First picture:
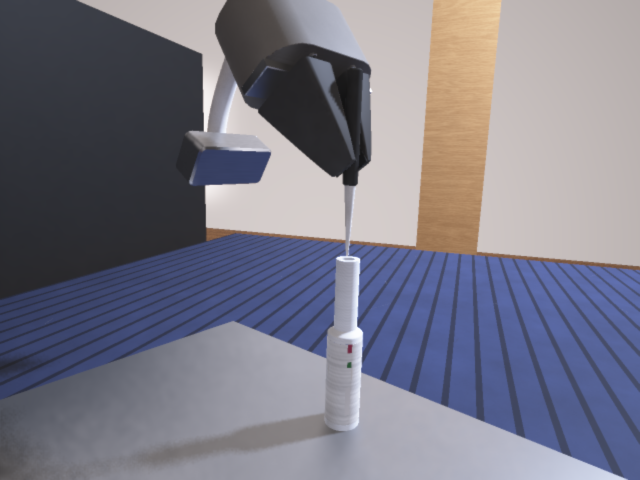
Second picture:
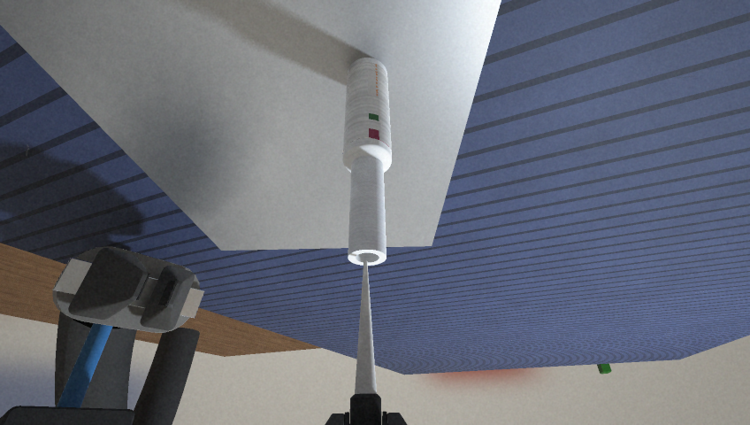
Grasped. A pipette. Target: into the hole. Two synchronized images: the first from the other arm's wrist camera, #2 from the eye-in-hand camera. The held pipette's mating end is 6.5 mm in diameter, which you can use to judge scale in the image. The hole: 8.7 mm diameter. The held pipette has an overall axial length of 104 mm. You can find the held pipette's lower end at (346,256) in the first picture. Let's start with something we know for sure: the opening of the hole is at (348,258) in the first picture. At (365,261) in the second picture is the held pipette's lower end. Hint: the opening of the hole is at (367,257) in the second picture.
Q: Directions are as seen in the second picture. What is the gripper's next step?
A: It's lined up and straight, so push it straight in.
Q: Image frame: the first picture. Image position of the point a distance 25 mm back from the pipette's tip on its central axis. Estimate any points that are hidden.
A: (348,214)
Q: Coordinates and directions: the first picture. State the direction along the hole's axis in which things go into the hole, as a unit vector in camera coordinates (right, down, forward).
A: [-0.03, 0.98, 0.18]
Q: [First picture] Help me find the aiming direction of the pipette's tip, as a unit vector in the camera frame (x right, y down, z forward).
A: [-0.03, 0.98, 0.18]
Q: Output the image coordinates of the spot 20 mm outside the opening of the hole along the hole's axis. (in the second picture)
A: (367,314)
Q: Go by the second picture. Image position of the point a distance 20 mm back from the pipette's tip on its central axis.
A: (365,318)
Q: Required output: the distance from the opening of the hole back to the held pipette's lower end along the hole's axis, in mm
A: 1
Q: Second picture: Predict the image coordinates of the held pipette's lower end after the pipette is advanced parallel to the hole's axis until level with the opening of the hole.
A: (365,257)
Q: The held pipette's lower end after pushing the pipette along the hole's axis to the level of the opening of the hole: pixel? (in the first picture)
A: (346,258)
